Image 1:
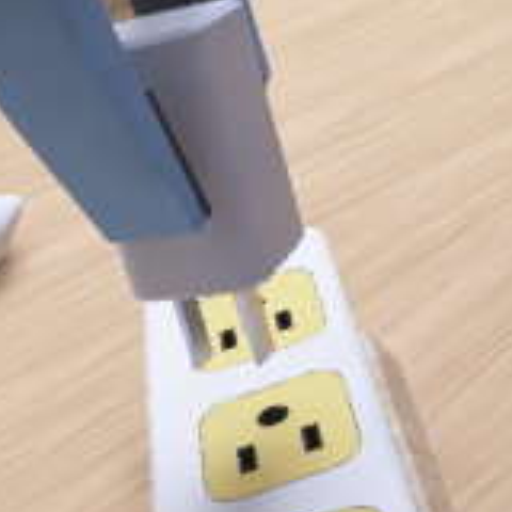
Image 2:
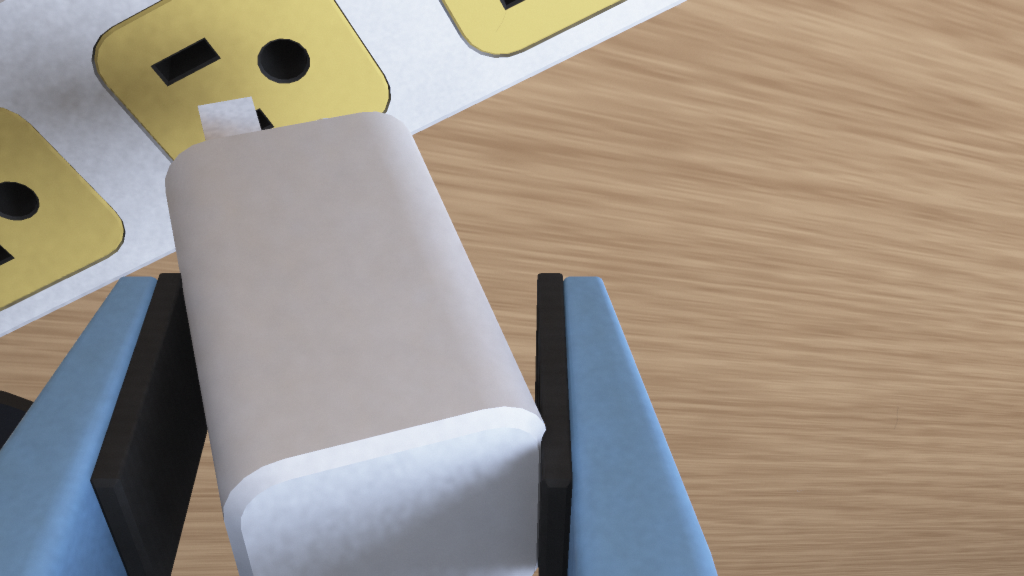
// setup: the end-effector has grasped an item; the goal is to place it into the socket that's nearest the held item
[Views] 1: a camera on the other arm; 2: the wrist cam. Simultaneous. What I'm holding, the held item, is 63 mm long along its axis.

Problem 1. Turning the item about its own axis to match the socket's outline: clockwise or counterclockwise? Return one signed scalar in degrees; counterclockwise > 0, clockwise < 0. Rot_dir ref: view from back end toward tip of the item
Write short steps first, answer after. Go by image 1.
Across its tip, its midline runs from (212,351) to (280,346)
Matched to the socket, that would run from (209,358) to (282,338)
So it's rolled about 25° clockwise
Answer: +25
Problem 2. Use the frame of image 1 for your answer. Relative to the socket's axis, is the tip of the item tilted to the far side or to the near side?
near side
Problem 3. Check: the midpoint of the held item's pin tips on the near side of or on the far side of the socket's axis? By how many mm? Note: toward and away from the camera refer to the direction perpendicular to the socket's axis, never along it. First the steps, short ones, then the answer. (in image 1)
Image 1: tip at (245,348), socket at (276,432)
Image 2: tip at (275,140), socket at (246,80)
Let g be the gap along the axis, d the offset away from image 1's camera, and s the offset to the right in image 1
s ≈ 0.7 mm
In image 1 it looks 16.6 mm out along the axis: 0.82 g + 0.57 d = 16.6
In image 2 it looks 7.1 mm out along the axis: 0.53 g - 0.56 d + 0.63 s = 7.1
Solving: g = 17.2 mm, d = 4.4 mm
Answer: far side, 4.4 mm
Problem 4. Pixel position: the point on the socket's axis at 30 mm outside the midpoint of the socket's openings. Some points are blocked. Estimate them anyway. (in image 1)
(223,304)
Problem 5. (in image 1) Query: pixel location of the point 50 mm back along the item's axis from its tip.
(169,93)
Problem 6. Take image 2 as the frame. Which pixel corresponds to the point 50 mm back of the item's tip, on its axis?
(367,439)
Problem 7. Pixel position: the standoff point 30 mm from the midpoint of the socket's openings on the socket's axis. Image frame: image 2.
(242,220)
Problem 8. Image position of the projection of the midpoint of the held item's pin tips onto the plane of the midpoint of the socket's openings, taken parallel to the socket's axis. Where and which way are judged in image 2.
(275,67)
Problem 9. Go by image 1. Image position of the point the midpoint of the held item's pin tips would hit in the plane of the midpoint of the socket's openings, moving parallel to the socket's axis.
(274,419)
